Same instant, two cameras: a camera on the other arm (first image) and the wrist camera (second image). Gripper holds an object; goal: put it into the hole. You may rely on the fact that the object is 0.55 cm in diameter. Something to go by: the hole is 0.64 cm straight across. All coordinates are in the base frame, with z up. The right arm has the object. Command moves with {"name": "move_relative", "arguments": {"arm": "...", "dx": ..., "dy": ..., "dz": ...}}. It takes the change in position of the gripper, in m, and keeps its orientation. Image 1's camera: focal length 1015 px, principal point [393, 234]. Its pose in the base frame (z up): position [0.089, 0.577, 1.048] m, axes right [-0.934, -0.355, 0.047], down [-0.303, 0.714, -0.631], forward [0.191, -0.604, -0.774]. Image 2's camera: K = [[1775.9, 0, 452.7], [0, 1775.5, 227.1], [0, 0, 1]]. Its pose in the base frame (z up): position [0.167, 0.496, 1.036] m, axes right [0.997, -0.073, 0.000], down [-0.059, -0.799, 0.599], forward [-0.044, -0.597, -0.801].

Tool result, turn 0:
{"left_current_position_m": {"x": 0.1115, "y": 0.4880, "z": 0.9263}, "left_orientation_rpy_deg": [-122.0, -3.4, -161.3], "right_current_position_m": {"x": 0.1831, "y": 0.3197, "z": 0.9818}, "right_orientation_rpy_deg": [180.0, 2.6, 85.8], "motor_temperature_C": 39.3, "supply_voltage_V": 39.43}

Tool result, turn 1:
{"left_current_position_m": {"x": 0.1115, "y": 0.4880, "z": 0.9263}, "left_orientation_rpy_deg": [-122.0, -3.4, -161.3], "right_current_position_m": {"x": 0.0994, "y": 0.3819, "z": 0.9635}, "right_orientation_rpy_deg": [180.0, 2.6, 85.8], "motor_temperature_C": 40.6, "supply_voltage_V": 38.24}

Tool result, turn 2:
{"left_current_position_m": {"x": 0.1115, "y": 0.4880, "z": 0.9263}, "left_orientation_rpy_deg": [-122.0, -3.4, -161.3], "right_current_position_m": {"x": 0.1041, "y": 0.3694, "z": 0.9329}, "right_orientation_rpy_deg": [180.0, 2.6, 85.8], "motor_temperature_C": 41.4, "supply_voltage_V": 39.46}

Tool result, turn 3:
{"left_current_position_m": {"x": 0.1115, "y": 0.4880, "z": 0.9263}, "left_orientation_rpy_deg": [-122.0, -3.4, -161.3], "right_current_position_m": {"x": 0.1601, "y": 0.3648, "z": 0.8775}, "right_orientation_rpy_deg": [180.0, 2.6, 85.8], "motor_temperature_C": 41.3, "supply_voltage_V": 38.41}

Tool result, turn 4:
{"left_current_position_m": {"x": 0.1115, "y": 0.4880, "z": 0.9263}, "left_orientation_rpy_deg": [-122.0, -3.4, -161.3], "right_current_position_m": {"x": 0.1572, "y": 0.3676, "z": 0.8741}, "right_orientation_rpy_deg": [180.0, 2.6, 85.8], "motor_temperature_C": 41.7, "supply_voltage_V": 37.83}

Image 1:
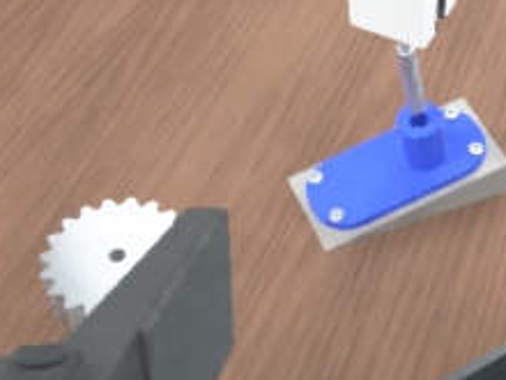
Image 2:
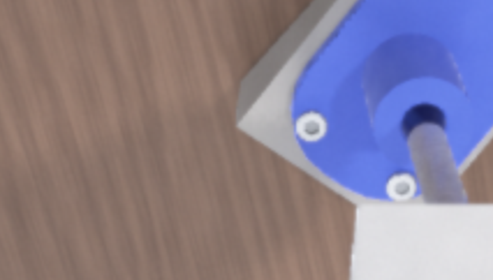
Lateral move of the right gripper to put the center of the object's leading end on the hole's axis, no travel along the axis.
{"name": "move_relative", "arguments": {"arm": "right", "dx": 0.0003, "dy": -0.0001, "dz": 0.0000}}
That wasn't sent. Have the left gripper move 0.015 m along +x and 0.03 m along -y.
{"name": "move_relative", "arguments": {"arm": "left", "dx": 0.0150, "dy": -0.0300, "dz": 0.0000}}
